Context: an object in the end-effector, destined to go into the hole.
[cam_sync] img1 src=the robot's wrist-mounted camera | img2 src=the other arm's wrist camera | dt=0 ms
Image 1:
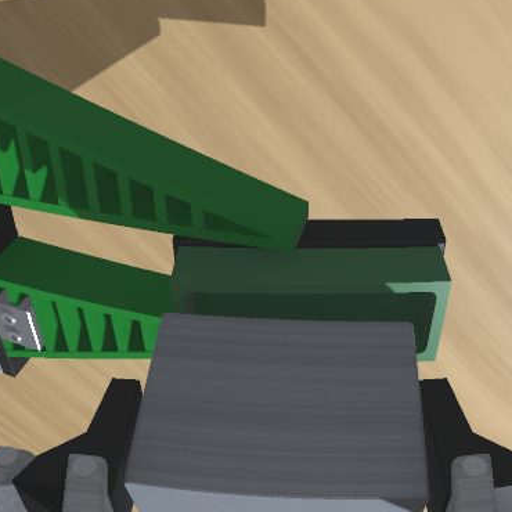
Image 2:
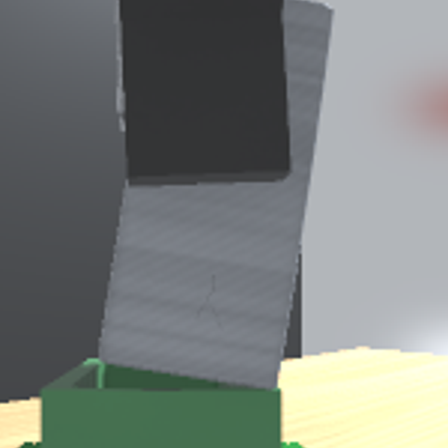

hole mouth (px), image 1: (310, 326)
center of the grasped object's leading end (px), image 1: (286, 344)
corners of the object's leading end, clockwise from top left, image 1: (160, 310), (414, 320), (402, 368), (172, 359)
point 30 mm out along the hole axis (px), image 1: (314, 429)
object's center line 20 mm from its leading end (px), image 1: (281, 418)
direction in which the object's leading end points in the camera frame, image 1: [0.06, -0.55, 0.84]
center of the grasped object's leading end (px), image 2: (182, 352)
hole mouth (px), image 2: (161, 370)
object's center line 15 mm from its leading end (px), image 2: (199, 244)
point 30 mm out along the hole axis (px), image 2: (161, 162)
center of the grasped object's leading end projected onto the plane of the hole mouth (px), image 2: (182, 373)
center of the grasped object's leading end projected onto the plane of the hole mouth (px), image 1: (286, 335)

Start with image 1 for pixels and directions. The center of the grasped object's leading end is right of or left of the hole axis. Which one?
left

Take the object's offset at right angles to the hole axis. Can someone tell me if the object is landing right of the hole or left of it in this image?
It's landing left of it.

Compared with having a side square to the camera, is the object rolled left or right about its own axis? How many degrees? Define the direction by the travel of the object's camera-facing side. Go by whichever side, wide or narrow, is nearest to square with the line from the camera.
2° left

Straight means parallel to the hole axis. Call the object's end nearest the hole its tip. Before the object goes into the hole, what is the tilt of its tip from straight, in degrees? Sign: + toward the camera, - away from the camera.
+9°

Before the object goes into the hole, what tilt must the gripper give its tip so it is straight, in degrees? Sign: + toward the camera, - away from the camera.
-9°

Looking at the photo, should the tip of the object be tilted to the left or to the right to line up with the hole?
To the left.

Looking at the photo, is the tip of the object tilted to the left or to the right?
To the right.

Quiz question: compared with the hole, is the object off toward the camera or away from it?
Away from it

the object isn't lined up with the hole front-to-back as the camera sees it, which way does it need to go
forward, toward the camera

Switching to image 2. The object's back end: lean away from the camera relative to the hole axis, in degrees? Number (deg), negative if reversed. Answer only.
-3

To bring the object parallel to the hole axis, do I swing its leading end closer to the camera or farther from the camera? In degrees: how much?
3° closer

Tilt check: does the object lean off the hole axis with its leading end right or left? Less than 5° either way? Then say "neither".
left
